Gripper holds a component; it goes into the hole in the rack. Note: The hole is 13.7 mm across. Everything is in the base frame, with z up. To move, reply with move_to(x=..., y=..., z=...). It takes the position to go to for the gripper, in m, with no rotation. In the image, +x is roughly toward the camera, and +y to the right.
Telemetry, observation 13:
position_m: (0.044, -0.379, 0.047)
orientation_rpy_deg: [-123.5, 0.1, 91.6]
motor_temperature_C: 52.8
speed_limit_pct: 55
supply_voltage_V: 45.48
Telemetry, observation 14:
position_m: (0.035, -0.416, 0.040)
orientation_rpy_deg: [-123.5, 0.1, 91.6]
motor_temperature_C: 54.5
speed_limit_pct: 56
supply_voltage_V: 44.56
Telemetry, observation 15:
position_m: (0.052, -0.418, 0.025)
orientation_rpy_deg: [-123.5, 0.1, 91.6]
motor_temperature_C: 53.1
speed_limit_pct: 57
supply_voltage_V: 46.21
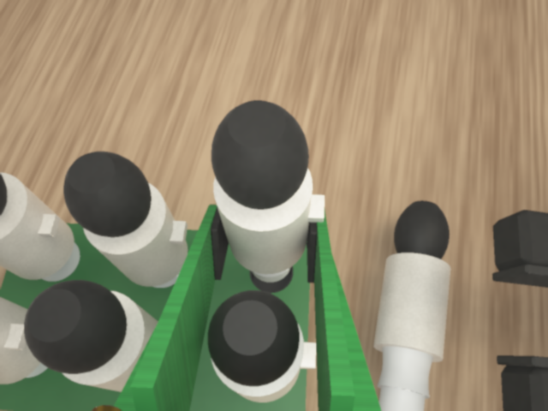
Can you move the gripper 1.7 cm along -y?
move_to(x=0.052, y=-0.435, z=0.025)

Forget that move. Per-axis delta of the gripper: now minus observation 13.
(0.008, -0.039, -0.022)
